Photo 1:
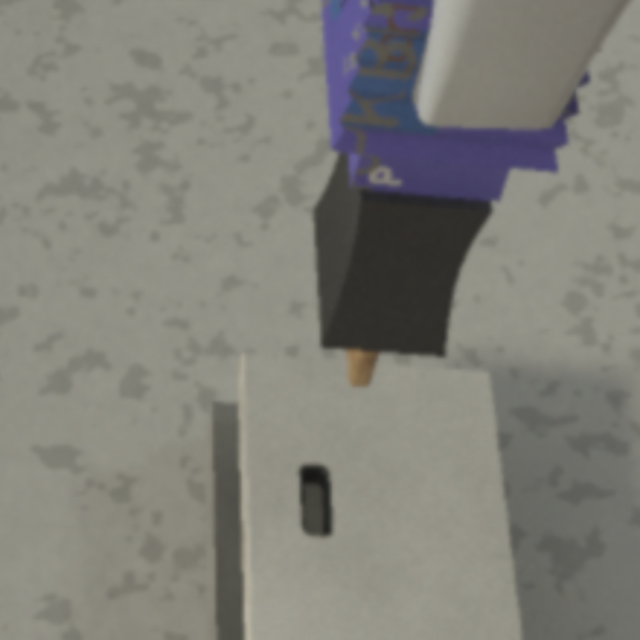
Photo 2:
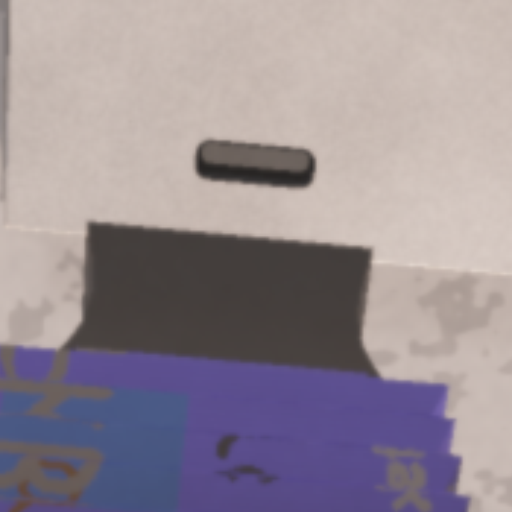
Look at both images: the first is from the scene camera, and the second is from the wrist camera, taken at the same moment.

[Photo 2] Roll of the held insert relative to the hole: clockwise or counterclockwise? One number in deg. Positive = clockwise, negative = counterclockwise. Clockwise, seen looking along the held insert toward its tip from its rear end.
0
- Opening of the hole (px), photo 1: x=316, y=500
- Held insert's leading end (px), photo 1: x=357, y=355
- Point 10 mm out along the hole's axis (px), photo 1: x=326, y=462
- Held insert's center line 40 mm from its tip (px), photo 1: x=408, y=174
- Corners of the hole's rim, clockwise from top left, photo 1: x=303, y=466, x=325, y=468, x=329, y=534, x=306, y=532
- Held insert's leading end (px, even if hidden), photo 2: x=227, y=258
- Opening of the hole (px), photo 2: x=255, y=164
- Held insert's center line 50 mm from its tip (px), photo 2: x=210, y=486
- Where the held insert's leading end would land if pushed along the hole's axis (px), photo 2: x=235, y=157
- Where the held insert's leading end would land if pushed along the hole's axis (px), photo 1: x=319, y=487
